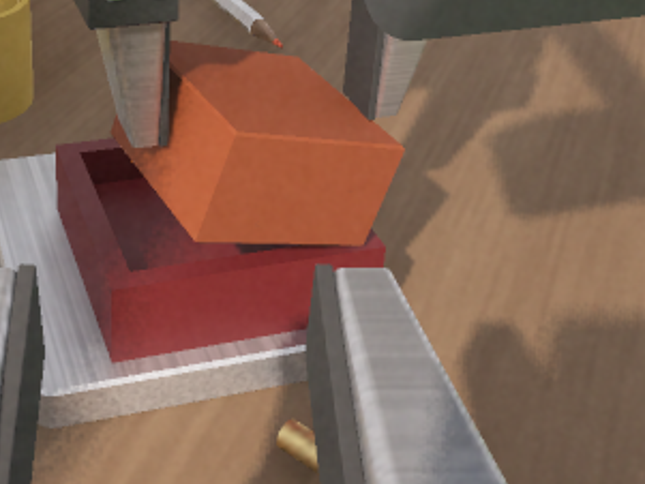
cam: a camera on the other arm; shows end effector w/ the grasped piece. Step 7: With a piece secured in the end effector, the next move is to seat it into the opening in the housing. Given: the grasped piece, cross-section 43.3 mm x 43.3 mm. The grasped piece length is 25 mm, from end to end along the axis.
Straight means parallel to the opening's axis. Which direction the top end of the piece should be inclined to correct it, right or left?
It should be inclined to the left.
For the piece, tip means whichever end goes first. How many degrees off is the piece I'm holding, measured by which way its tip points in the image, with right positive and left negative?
-16.5°
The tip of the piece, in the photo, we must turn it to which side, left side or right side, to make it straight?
right
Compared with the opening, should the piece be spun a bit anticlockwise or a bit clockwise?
clockwise
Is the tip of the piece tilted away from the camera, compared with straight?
No
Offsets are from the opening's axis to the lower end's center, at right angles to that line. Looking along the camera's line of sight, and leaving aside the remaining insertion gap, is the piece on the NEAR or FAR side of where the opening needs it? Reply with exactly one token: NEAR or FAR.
NEAR
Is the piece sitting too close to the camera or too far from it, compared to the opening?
Too close
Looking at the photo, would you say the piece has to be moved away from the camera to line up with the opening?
Yes
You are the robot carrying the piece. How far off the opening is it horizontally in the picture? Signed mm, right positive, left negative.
+5.5 mm
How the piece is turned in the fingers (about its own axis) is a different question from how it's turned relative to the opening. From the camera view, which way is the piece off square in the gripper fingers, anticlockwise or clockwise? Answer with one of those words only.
anticlockwise
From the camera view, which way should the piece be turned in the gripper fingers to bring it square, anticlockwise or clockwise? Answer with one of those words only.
clockwise
